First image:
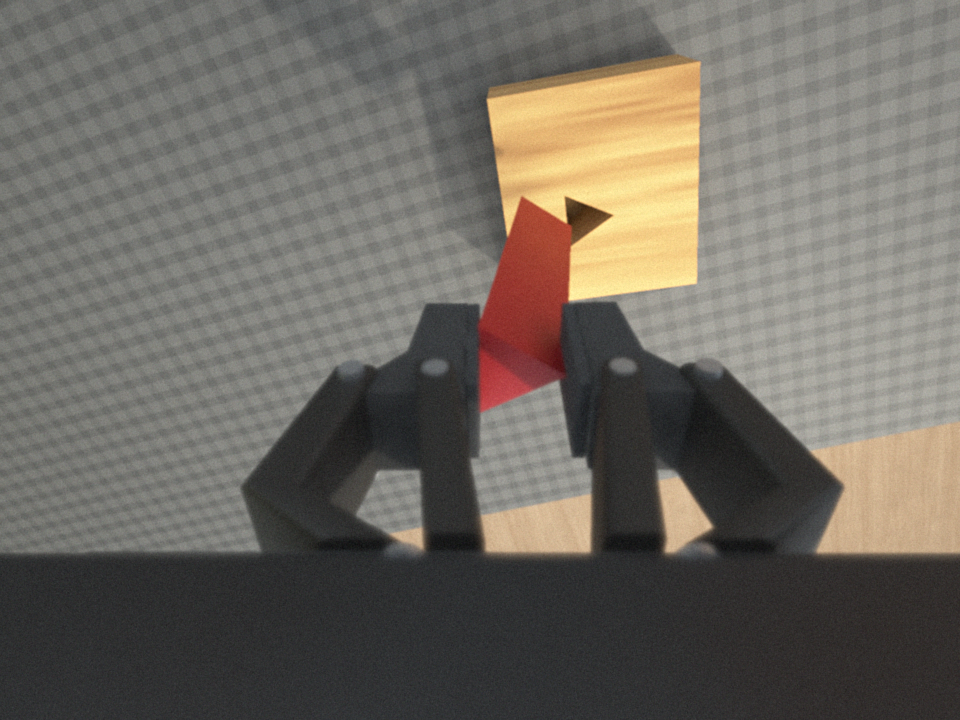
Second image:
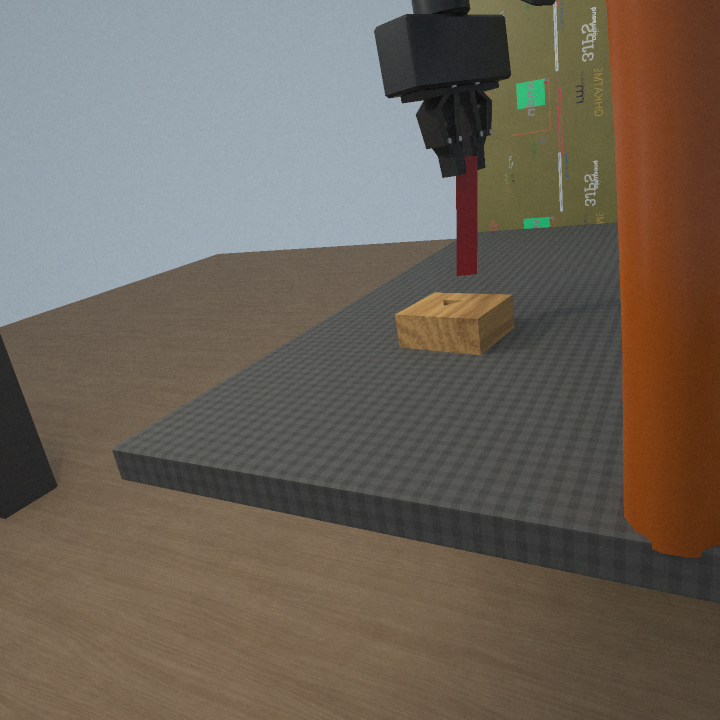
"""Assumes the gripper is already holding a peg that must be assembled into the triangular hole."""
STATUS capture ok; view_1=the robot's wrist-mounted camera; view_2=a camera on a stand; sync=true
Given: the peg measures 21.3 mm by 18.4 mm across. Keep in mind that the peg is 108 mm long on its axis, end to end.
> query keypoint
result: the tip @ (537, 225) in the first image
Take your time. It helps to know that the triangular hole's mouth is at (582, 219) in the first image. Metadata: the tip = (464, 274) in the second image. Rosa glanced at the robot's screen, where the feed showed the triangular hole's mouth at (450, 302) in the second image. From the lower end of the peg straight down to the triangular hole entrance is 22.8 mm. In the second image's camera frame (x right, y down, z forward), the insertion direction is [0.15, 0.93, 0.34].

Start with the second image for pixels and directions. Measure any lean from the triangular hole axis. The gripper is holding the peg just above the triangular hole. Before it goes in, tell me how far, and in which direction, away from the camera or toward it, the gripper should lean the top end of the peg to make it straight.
4 degrees, toward the camera

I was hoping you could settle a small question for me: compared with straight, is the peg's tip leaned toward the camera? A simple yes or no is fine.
Yes

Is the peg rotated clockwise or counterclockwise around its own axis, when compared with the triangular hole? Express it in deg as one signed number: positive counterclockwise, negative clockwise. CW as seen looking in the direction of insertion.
-9

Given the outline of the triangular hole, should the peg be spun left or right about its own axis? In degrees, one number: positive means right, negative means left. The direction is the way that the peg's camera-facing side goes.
9

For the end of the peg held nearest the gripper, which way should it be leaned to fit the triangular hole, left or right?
left

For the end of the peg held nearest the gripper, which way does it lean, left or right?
right

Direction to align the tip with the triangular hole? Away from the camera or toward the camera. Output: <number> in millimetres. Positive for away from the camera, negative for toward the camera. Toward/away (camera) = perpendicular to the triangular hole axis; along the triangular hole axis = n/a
-12.0

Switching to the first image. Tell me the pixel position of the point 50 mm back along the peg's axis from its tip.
(527, 274)

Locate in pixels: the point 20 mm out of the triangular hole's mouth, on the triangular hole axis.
(588, 236)

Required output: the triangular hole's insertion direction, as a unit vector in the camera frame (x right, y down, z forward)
[0.04, -0.51, 0.86]

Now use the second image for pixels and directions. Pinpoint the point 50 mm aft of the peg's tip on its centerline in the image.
(464, 221)

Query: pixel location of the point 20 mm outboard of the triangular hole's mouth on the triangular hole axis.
(448, 281)

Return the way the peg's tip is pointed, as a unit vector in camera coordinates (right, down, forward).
[0.05, 0.96, 0.29]

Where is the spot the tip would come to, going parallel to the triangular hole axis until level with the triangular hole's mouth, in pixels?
(466, 297)

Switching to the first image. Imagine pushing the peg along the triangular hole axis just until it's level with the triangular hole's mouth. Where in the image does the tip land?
(535, 206)

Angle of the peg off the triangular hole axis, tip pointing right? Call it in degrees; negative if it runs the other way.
5

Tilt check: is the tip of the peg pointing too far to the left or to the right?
right
